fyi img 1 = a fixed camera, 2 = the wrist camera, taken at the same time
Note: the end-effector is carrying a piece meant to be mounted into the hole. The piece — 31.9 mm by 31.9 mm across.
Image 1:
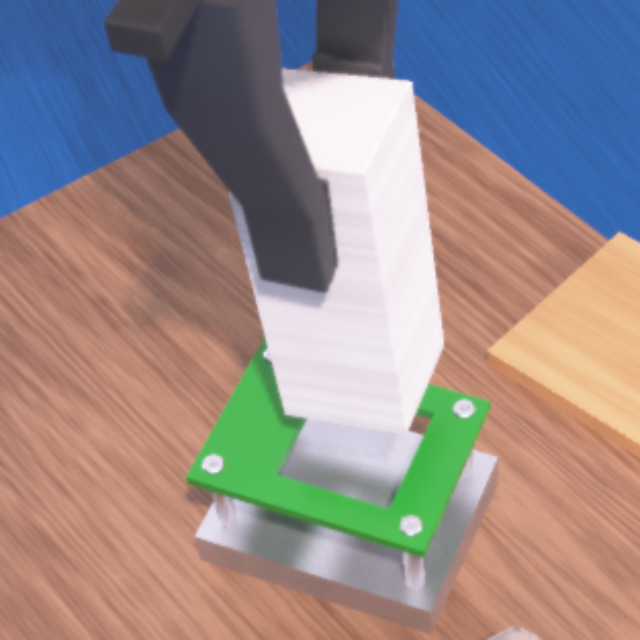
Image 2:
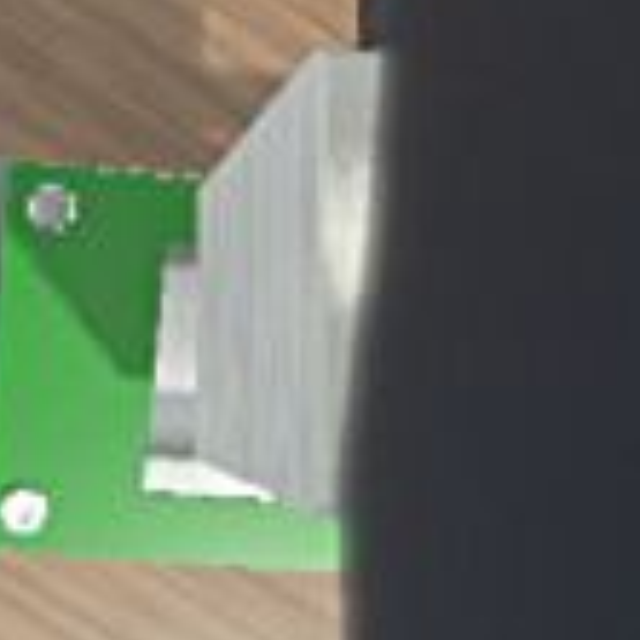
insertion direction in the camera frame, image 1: [0.02, 0.52, 0.85]
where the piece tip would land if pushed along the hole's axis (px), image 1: (370, 421)
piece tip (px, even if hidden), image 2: (329, 326)
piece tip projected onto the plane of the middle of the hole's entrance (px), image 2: (292, 318)
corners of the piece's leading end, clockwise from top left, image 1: (329, 331), (441, 347), (405, 433), (288, 414)
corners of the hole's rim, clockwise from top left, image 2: (167, 243), (405, 266), (380, 508), (143, 493)

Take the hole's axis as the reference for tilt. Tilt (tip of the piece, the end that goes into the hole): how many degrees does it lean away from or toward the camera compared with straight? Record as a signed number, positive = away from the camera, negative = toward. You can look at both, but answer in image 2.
7°

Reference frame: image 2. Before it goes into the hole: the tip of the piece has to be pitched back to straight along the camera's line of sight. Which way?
Toward the lens
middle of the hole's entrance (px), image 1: (354, 442)
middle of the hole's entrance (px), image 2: (277, 379)
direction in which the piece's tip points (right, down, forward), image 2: [-0.02, 0.06, 1.00]
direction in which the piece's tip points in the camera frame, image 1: [0.09, 0.62, 0.78]

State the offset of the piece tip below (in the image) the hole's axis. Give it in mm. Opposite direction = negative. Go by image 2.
-8.0
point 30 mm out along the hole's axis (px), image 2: (345, 404)

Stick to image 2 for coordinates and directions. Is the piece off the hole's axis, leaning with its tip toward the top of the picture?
no
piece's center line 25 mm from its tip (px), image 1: (352, 306)
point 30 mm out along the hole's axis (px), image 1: (345, 370)

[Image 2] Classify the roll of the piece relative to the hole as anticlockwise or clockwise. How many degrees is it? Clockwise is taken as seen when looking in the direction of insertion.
anticlockwise, 4°

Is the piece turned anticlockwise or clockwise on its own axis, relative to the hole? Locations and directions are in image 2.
anticlockwise
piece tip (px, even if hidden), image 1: (366, 380)

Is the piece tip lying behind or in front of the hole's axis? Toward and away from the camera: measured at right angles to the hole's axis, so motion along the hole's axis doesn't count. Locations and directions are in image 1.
behind

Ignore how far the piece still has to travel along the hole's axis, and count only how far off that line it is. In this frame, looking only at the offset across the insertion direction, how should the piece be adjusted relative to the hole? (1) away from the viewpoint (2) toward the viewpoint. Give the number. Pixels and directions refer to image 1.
2
